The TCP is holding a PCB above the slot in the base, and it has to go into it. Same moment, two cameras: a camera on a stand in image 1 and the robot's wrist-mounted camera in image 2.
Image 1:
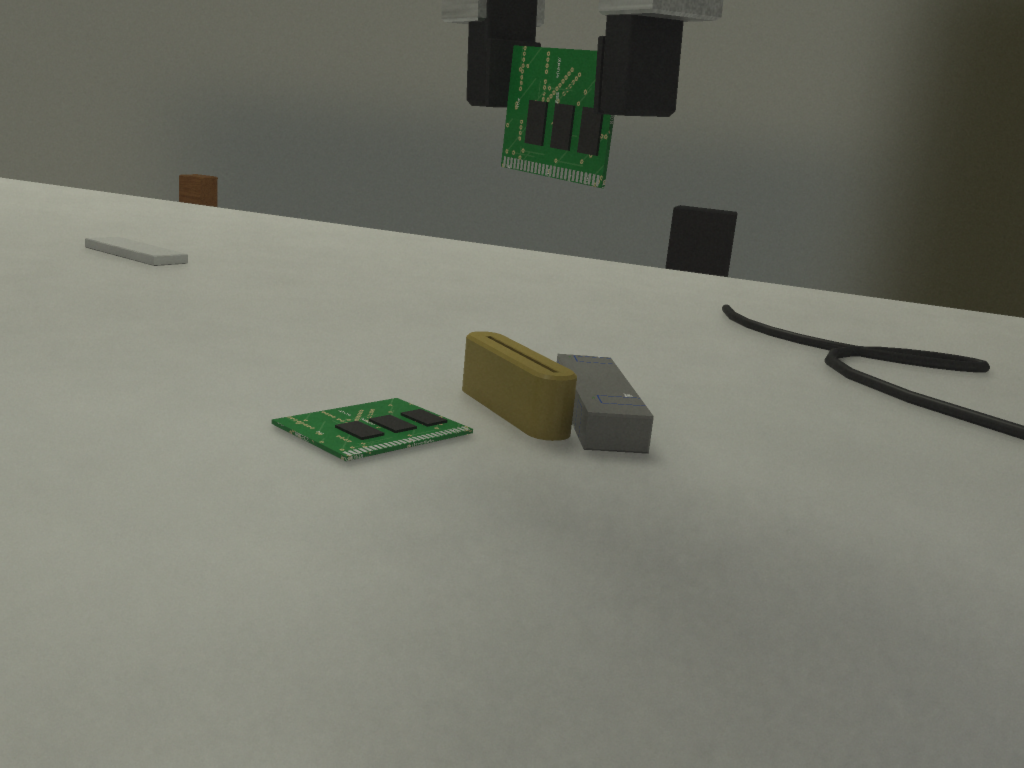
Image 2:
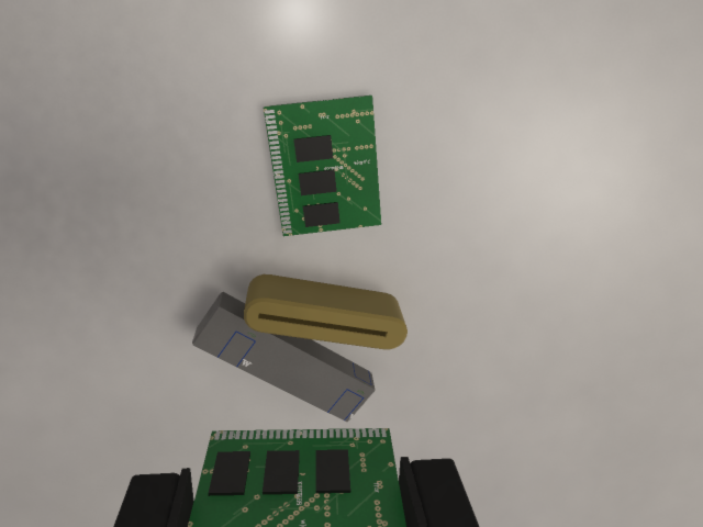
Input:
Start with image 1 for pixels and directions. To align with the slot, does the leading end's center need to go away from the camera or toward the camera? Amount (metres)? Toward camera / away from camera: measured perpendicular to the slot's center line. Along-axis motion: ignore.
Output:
Away, 0.0092 m
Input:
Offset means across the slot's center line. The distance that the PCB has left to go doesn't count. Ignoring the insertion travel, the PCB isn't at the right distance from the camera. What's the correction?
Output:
Move it farther from the camera.
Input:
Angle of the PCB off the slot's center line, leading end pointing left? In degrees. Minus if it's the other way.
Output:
1
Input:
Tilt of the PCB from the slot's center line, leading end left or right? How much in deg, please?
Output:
Left, 1°
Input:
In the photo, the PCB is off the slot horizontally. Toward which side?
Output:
The right side
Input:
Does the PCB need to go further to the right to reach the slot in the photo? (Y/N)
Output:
N
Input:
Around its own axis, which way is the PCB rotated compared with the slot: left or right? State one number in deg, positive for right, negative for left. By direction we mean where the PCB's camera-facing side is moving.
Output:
11
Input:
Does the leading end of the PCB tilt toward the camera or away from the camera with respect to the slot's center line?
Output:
Away
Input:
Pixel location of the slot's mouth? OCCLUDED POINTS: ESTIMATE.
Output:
x=520, y=352
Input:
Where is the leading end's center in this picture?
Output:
x=549, y=176
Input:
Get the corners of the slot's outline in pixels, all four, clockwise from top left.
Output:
x=485, y=336, x=491, y=335, x=559, y=372, x=553, y=372
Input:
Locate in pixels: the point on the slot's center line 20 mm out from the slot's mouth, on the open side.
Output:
x=525, y=300
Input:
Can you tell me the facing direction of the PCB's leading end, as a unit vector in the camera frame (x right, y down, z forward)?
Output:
[-0.11, 0.95, 0.29]
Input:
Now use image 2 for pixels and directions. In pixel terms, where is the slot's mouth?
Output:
x=323, y=325
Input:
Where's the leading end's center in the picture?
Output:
x=301, y=431
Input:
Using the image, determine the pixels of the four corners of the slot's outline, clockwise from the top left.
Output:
x=259, y=313, x=387, y=332, x=385, y=336, x=258, y=318
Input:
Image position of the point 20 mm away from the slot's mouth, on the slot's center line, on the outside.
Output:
x=326, y=352
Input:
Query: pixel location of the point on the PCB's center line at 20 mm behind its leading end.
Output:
x=299, y=482
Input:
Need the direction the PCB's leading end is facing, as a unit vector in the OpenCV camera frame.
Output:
[-0.06, -0.42, 0.91]
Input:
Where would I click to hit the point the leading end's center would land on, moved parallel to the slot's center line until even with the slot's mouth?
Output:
x=300, y=320
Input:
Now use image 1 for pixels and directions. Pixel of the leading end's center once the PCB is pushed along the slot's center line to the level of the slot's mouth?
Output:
x=531, y=359
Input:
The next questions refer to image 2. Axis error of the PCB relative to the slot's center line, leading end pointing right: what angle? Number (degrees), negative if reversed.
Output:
2
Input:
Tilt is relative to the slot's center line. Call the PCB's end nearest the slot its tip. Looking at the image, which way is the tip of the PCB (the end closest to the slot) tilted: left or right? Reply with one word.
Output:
right
